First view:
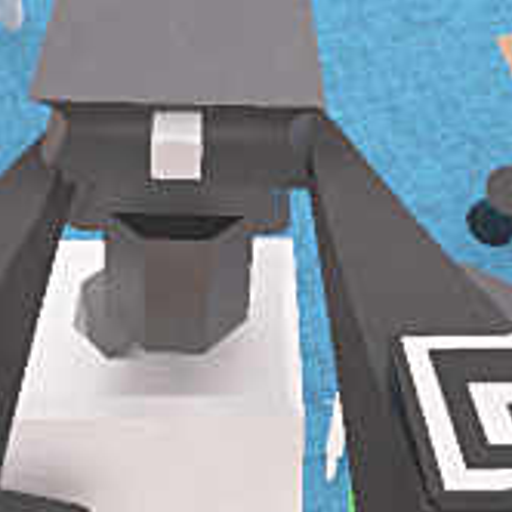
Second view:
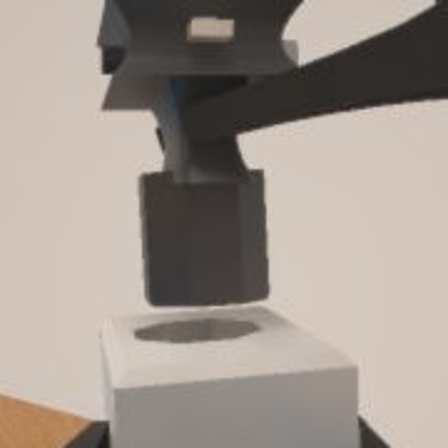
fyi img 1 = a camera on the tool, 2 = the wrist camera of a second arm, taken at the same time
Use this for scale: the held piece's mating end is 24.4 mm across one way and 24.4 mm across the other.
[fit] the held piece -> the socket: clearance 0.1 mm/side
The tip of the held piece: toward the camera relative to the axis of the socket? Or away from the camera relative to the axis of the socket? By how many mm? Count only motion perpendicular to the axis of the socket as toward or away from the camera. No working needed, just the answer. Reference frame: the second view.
away, 7.0 mm
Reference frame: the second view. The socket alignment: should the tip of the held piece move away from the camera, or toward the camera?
toward
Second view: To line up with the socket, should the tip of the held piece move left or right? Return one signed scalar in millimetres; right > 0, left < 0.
-2.3
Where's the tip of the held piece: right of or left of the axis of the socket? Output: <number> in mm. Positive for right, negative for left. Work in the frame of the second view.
2.3
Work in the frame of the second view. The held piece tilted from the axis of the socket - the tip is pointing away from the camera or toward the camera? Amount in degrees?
toward, 3°
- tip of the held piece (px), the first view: (178, 299)
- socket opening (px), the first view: (144, 303)
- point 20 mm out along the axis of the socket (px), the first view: (136, 220)
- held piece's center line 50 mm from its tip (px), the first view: (181, 64)
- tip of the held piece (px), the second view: (206, 301)
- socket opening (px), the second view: (196, 330)
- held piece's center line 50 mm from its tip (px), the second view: (193, 55)
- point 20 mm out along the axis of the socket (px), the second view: (192, 229)
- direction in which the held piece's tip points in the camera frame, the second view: [0.05, 1.00, 0.08]
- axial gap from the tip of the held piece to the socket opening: 4.6 mm
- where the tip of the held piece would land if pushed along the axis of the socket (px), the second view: (207, 323)
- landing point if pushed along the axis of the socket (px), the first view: (179, 317)
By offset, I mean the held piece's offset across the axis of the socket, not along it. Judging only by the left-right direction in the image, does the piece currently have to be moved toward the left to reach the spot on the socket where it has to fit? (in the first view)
Yes
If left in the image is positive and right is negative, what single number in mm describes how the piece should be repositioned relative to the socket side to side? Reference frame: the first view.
+6.1 mm
